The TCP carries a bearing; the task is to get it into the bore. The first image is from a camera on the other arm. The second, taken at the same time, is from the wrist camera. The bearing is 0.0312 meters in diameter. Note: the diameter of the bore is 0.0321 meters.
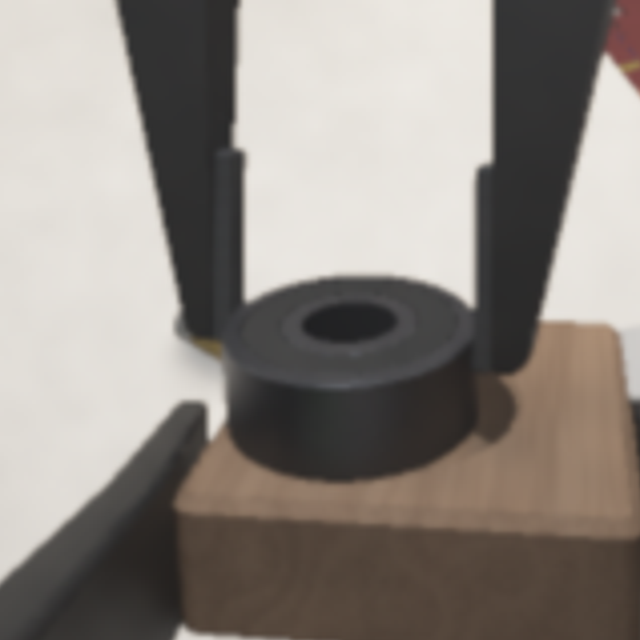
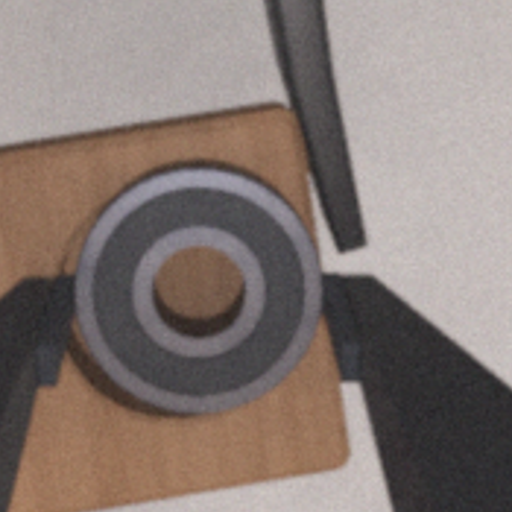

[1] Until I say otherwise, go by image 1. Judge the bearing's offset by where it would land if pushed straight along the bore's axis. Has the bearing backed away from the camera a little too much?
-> No
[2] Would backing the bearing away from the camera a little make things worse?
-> No
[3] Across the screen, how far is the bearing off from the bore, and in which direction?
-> 4 mm to the left
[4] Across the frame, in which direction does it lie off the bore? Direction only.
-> left
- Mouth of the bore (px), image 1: [389, 399]
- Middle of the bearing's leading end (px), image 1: [353, 409]
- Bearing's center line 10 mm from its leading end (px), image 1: [350, 333]
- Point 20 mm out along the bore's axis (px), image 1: [382, 248]
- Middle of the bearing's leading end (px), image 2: [198, 274]
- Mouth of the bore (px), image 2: [175, 304]
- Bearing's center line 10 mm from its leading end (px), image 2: [199, 289]
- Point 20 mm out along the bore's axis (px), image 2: [173, 344]
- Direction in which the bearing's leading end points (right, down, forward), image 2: [-0.04, -0.10, 0.99]
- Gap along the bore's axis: 0 mm
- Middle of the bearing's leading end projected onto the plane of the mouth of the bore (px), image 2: [198, 273]
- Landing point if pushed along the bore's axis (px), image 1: [353, 413]
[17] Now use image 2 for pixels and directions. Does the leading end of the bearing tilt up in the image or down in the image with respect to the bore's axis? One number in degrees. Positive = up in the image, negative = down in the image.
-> -1.1
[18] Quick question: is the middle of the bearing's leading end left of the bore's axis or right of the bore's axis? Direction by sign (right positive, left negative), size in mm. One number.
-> 3
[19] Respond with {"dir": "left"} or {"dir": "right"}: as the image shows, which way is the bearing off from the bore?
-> {"dir": "right"}
